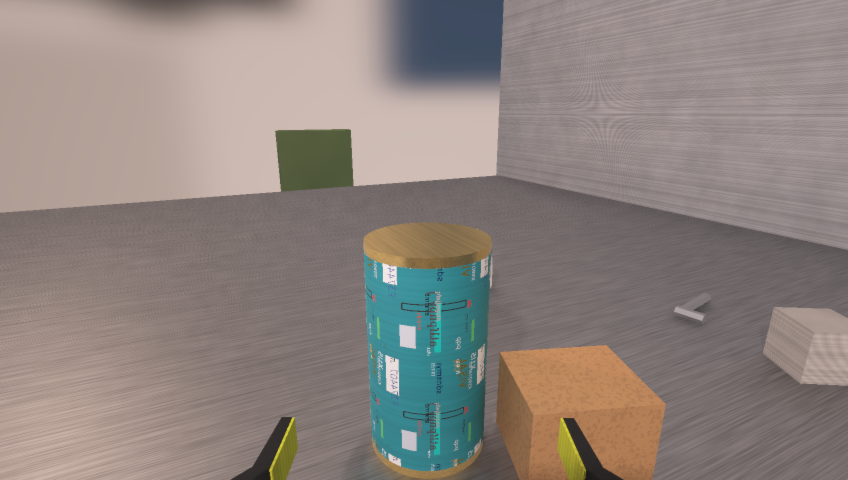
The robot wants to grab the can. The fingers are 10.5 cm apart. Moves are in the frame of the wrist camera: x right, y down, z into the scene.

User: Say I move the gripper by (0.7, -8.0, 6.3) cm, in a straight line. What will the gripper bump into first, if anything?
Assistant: Nothing

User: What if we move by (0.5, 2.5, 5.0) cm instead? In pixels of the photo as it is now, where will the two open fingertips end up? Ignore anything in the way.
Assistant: (334, 437) and (538, 438)

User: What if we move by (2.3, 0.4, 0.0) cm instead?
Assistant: (352, 441) and (614, 442)
